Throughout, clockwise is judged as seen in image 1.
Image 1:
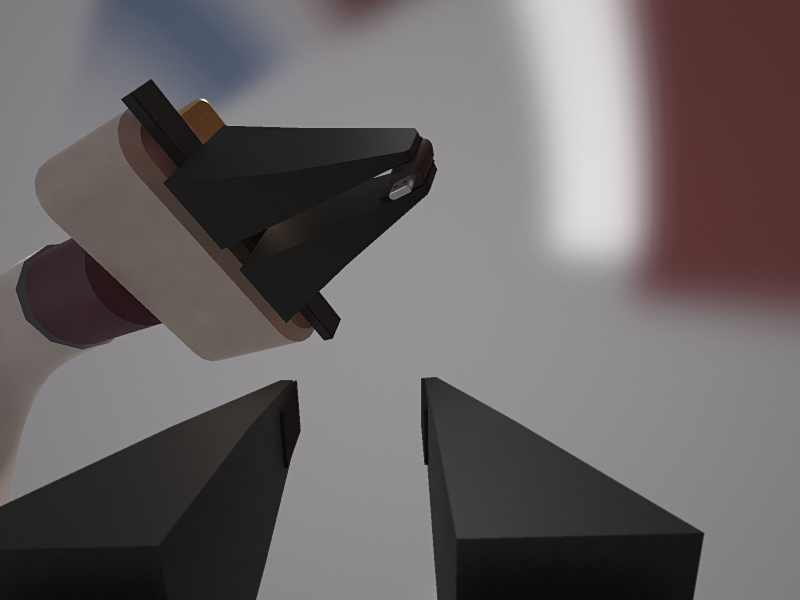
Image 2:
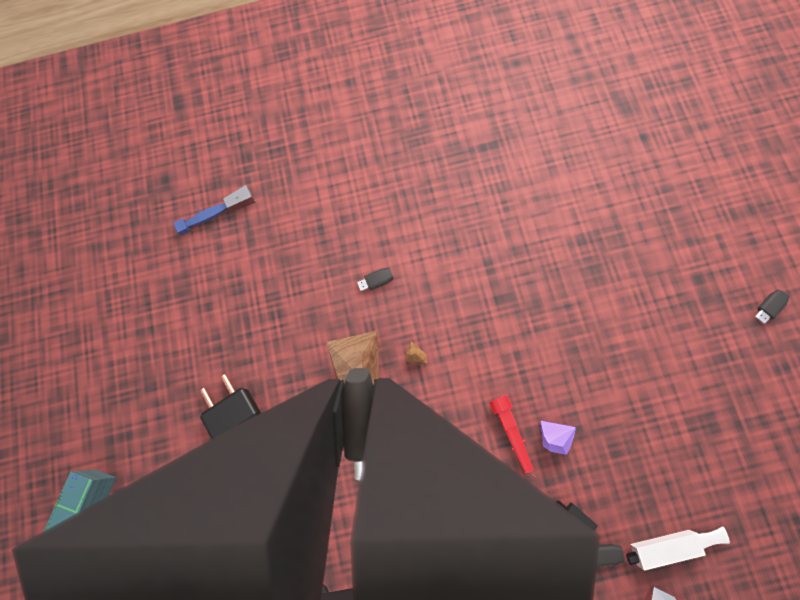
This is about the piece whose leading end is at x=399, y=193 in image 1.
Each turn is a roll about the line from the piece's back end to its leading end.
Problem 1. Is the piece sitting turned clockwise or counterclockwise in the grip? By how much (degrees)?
7° counterclockwise
